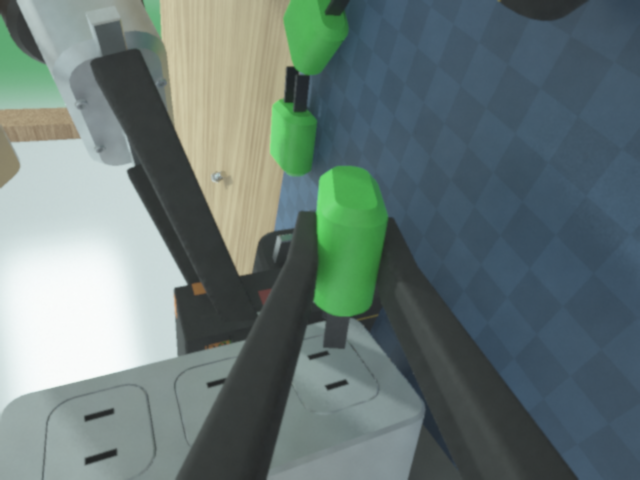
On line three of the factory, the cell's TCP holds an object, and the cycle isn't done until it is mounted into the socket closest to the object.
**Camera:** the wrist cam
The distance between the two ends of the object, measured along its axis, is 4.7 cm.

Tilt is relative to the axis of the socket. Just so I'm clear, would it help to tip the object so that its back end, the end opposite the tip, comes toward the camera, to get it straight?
No
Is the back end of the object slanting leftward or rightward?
It slants rightward.
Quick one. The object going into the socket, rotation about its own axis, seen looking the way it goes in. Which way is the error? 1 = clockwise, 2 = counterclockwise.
1
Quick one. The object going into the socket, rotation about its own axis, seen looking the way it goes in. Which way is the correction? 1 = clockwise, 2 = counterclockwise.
2
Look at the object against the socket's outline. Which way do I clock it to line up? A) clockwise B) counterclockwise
B
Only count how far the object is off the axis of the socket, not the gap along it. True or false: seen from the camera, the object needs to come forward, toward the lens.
True
